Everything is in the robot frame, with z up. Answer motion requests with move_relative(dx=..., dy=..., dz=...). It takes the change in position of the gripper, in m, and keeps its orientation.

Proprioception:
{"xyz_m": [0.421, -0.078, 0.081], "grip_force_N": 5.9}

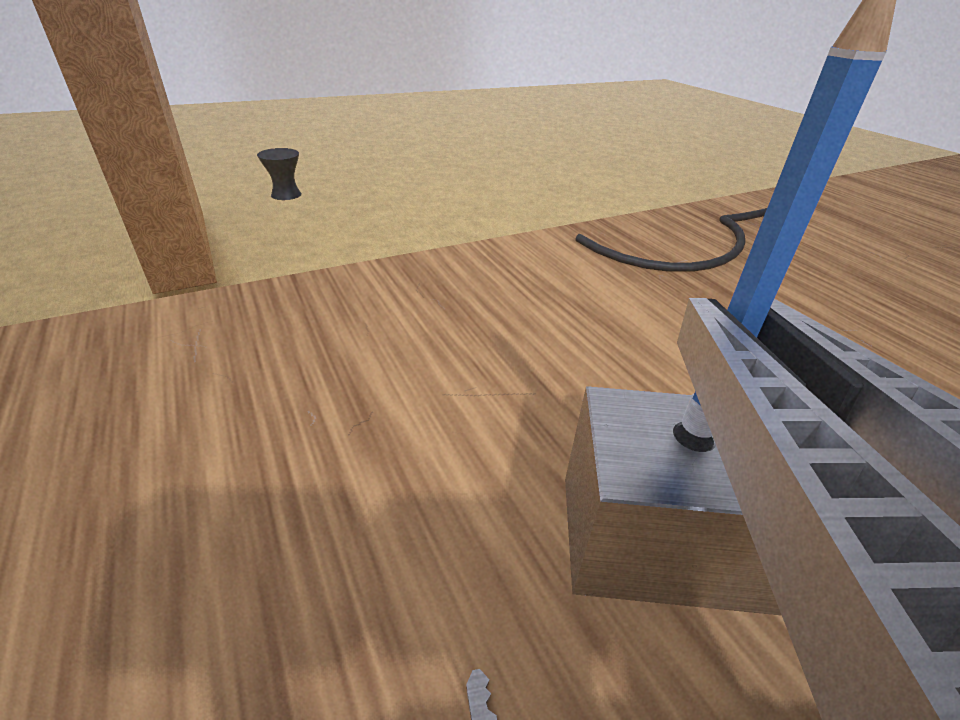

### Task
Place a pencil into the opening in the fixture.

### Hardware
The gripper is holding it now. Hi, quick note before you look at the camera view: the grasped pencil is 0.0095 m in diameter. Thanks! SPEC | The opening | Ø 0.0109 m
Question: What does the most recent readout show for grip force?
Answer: 5.9 N

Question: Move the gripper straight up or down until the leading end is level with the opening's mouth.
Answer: move_relative(dx=0.000, dy=0.000, dz=-0.003)
